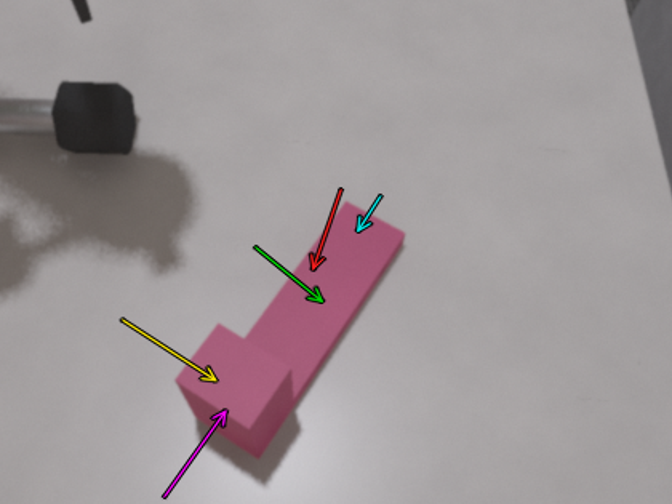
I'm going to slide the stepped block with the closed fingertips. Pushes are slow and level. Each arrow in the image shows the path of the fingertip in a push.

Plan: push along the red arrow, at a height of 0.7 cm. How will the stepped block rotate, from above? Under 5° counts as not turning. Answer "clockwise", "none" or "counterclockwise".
clockwise
